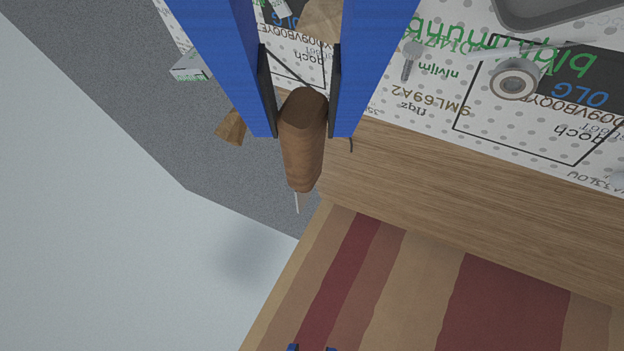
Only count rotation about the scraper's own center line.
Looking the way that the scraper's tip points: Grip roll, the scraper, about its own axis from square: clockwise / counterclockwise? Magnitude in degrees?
28 degrees clockwise
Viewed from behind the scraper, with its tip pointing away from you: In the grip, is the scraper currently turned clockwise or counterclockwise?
clockwise
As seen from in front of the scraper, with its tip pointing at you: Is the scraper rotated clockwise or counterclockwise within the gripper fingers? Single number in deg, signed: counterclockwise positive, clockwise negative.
28
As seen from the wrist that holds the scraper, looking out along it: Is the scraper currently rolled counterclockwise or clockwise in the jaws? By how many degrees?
28 degrees clockwise
